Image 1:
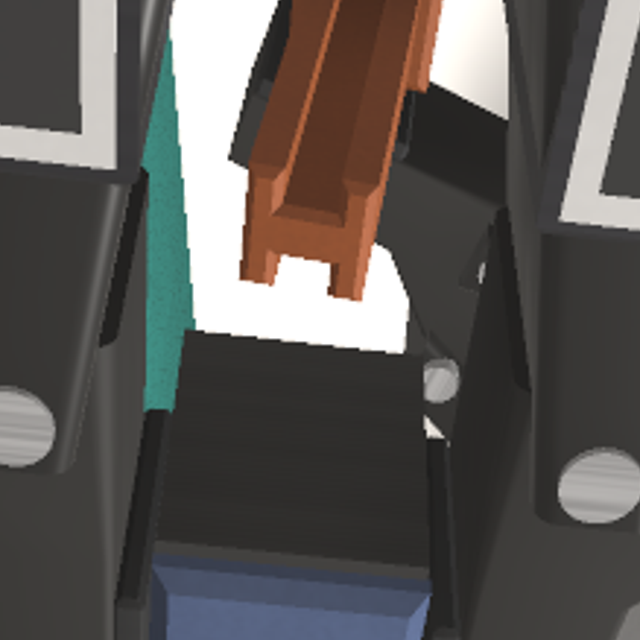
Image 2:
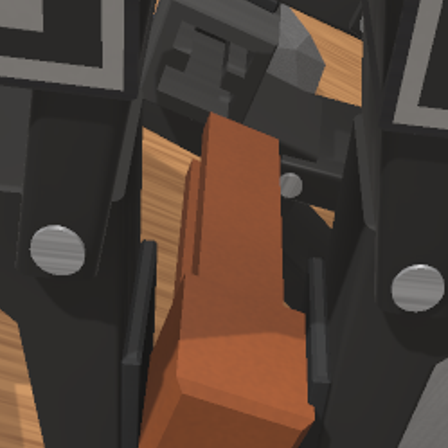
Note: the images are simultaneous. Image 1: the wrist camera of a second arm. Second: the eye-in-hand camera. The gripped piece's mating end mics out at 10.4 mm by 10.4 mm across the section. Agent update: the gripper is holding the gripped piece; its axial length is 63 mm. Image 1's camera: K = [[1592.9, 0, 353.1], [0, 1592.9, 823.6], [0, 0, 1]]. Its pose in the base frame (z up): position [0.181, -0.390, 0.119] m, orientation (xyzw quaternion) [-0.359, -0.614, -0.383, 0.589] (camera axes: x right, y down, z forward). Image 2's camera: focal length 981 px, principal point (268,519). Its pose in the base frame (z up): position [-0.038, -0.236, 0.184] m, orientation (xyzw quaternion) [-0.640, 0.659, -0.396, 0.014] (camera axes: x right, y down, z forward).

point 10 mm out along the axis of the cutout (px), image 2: (200,107)
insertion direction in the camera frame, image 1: [-0.01, 0.77, -0.64]
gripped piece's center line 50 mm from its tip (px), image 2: (223,374)
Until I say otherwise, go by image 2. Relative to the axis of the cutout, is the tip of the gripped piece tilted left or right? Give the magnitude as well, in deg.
left, 1.5°
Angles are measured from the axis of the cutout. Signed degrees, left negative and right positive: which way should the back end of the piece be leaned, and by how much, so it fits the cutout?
-1.5°
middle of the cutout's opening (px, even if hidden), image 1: (293,437)
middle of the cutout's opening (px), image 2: (205,71)
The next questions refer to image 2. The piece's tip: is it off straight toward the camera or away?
Away, by 5.9°.
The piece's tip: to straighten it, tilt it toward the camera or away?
Toward, by 5.9°.
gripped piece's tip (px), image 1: (305,239)
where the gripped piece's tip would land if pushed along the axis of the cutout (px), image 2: (238,87)
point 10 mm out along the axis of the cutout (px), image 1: (298,360)
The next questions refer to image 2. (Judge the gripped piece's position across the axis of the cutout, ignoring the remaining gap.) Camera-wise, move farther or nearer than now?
Nearer
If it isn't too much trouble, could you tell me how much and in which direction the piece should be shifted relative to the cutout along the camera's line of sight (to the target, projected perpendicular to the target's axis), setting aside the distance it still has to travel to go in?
1.6 mm toward the camera
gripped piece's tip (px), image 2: (231,155)
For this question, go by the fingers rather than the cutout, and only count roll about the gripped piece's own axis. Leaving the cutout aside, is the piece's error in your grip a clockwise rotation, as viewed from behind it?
Yes
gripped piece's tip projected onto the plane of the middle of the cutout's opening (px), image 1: (298,374)
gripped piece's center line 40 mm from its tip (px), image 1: (361,25)
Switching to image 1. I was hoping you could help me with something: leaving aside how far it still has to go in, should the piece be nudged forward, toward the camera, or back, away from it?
back
